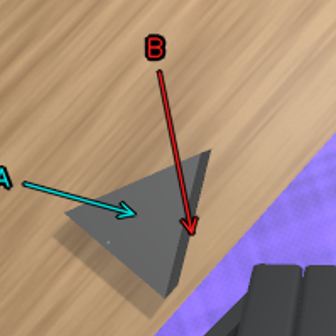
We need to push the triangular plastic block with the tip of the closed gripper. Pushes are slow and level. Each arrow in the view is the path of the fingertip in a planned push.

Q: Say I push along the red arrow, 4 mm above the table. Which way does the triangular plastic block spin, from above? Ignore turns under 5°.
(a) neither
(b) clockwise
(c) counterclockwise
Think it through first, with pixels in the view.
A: The push goes from (159, 71) to (191, 232).
In the view, it goes mostly down.
The center of mass is at (150, 216).
The push's line passes right of the center of mass.
Pushing down, right of the center of mass, turns it clockwise.
Answer: b
